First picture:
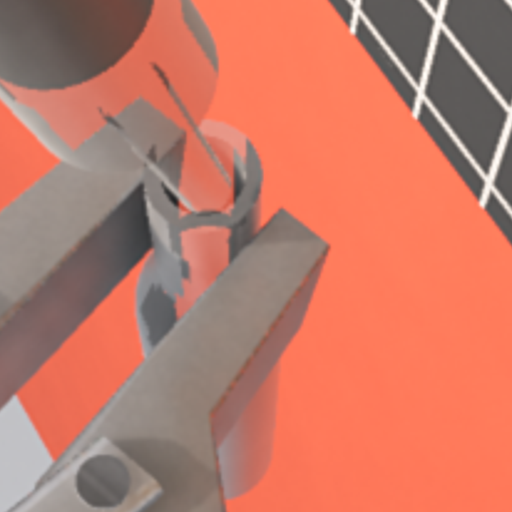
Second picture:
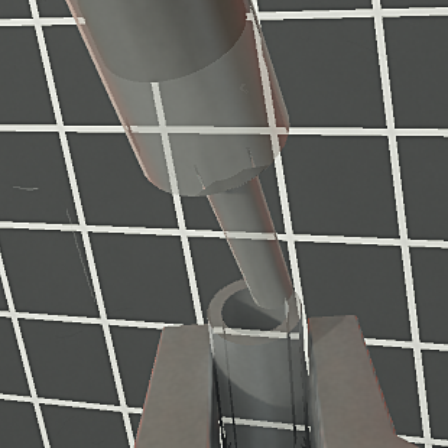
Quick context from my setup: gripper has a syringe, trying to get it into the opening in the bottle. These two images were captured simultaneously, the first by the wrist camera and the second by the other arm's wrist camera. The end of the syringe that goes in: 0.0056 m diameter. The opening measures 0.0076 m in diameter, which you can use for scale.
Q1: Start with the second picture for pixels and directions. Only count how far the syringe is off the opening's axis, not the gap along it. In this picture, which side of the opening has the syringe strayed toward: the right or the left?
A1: It has strayed toward the right.
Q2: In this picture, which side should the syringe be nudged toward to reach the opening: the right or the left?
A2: It should be nudged toward the left.
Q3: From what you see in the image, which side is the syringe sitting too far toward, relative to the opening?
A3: The right
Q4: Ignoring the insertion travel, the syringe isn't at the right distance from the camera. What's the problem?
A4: It's too close to the camera.
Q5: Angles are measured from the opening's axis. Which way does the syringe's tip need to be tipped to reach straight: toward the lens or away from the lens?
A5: Toward the lens, by 9°.
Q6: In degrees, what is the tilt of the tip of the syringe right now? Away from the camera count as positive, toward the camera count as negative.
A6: +9°
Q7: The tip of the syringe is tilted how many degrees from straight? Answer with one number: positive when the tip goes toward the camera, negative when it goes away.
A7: -9°
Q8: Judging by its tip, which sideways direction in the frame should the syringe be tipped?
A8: Left
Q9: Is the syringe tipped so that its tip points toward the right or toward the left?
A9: Its tip points toward the right.
